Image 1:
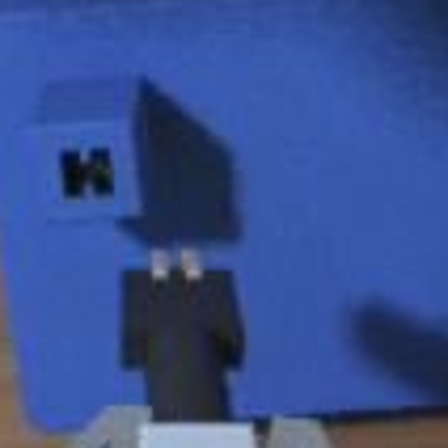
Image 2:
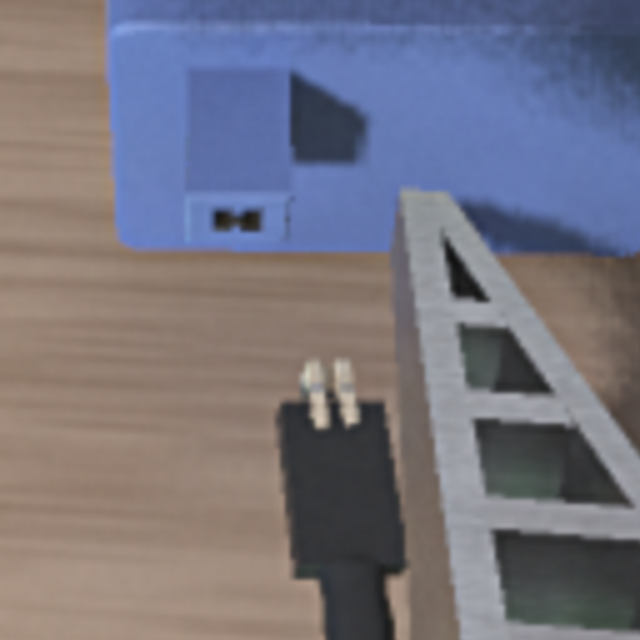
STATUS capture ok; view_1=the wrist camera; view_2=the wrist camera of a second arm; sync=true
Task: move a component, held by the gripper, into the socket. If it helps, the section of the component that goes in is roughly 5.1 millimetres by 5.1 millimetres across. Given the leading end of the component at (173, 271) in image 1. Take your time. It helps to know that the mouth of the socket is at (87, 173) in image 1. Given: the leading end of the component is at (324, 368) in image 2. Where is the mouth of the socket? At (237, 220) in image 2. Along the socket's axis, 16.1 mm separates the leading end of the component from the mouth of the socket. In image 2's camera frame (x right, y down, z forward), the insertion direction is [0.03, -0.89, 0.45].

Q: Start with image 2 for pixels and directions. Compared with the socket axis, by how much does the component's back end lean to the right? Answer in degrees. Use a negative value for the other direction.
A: 5
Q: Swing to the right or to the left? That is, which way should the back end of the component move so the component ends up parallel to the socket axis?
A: Left
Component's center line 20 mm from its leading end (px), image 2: (345, 526)
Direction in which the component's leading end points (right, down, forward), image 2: [-0.06, -0.84, 0.54]
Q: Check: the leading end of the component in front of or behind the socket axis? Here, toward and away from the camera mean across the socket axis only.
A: Behind
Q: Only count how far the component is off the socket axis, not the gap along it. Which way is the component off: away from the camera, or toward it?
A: away
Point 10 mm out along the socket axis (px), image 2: (237, 297)
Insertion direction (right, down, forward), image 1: [0.01, -0.50, 0.87]
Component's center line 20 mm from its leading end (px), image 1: (180, 331)
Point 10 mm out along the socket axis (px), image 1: (79, 205)
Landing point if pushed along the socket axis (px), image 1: (179, 217)
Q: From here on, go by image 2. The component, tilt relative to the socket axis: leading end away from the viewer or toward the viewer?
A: Away
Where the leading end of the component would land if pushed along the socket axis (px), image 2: (320, 245)
